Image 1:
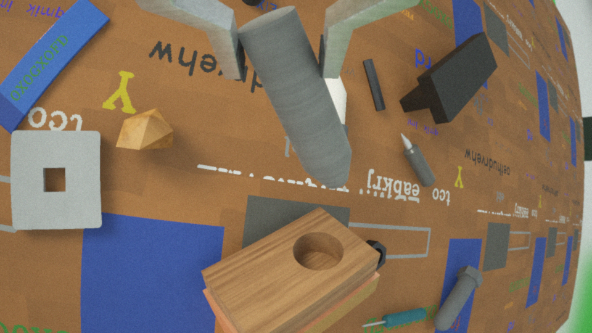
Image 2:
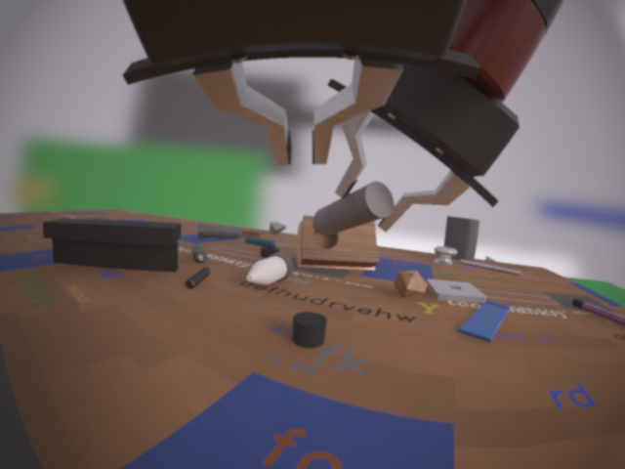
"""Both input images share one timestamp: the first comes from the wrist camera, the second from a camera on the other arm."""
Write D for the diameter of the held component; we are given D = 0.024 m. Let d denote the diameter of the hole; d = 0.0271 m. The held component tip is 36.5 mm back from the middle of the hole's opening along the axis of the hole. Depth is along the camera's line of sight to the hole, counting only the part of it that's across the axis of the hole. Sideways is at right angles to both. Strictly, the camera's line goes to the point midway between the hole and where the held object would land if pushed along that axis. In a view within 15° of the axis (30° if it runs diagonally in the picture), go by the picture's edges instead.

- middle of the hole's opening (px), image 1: (318, 250)
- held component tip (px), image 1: (336, 180)
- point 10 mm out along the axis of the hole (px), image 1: (319, 237)
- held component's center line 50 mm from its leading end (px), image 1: (298, 92)
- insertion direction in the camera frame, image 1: [0.00, 0.81, 0.58]
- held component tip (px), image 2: (318, 225)
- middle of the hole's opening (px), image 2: (325, 236)
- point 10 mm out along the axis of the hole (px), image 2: (327, 232)
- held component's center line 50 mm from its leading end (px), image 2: (350, 211)
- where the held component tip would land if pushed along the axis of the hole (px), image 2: (311, 240)
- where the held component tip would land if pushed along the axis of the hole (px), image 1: (331, 231)
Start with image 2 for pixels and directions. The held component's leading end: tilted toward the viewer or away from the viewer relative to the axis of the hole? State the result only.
away
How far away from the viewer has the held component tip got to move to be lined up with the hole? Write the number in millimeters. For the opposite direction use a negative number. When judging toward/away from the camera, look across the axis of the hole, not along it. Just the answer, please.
10.7
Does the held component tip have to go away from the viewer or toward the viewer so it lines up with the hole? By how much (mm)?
away, 10.7 mm
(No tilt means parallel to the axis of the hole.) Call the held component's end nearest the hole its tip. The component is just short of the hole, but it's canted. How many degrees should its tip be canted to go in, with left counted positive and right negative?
-22°
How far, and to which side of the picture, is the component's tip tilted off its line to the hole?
22° to the left
